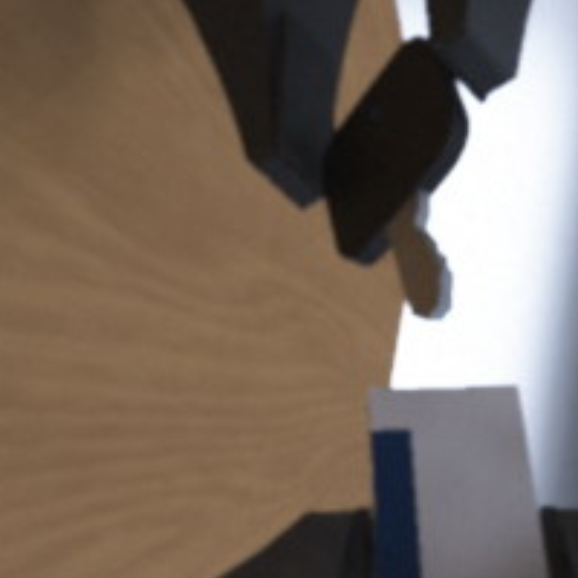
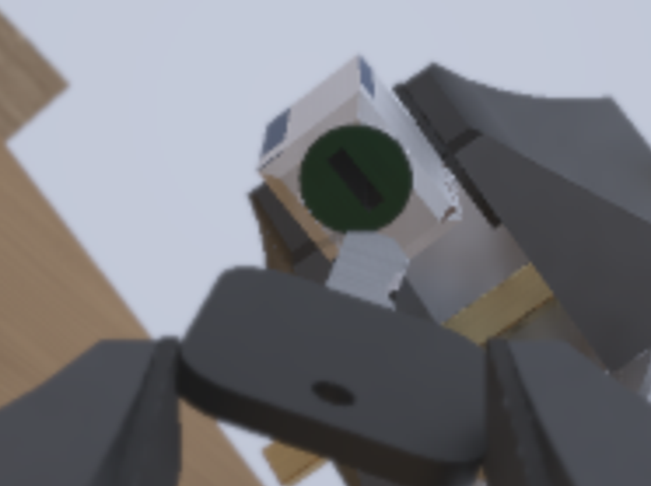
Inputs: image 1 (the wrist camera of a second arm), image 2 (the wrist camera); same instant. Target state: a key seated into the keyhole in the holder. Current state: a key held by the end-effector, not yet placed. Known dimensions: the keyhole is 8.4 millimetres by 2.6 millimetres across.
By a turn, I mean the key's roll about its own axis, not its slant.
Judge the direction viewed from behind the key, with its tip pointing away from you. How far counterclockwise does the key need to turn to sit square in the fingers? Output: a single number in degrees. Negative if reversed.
17
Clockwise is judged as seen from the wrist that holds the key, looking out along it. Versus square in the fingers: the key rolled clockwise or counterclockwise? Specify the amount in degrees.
17 degrees clockwise
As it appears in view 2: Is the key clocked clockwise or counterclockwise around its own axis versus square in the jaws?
clockwise
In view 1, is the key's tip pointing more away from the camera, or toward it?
toward
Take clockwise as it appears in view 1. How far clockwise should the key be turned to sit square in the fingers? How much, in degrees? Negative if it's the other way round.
17
